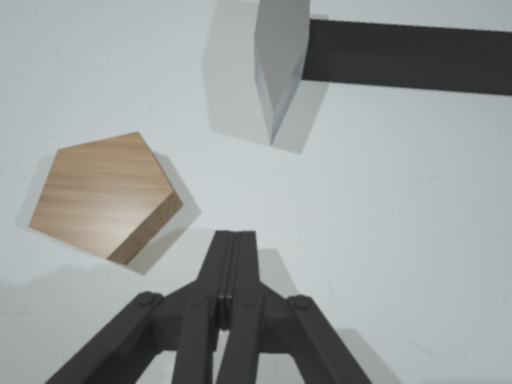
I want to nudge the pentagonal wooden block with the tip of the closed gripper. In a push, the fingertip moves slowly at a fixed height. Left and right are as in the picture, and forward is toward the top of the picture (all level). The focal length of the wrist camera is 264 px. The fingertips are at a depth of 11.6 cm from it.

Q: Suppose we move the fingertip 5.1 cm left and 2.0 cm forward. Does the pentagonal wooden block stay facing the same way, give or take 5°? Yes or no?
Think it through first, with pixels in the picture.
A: The push goes from [236, 245] to [127, 202].
In the picture, it goes mostly left.
The center of mass is at [112, 195].
The push's line passes through the center of mass.
Pushing left, through the center of mass, slides it with almost no turn.
Answer: Yes
